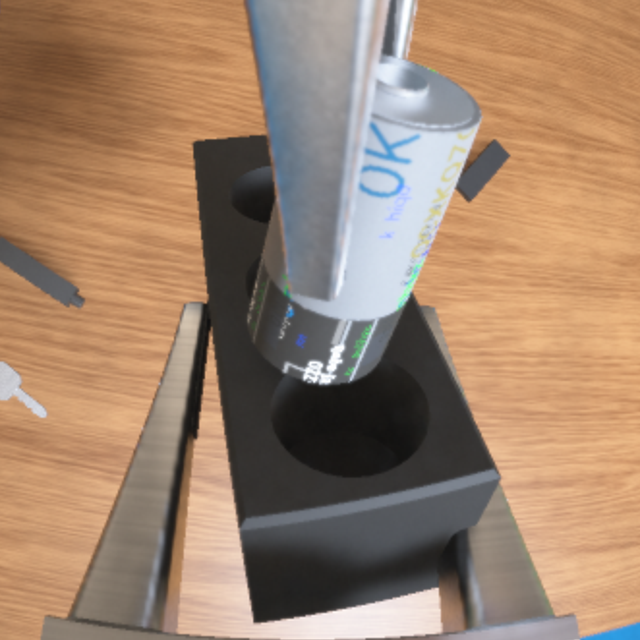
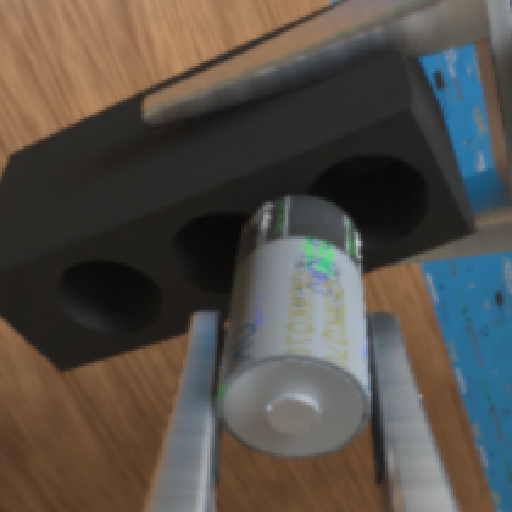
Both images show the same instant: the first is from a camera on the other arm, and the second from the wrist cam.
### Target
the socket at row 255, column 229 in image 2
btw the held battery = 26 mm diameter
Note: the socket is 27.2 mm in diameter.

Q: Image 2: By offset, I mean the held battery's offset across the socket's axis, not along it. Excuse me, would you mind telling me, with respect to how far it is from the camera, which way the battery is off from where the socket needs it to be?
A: Too near the camera

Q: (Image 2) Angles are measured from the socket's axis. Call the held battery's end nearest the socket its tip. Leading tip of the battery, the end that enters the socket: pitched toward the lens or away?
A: Away

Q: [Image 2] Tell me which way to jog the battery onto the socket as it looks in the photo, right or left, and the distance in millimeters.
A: Left, 15.6 millimeters

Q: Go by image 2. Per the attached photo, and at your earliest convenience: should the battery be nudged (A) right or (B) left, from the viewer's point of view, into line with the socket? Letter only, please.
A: B

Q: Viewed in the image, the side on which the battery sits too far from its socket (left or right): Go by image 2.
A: Right

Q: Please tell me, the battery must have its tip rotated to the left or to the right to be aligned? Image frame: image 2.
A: To the left.

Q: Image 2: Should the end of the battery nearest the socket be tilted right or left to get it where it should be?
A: left
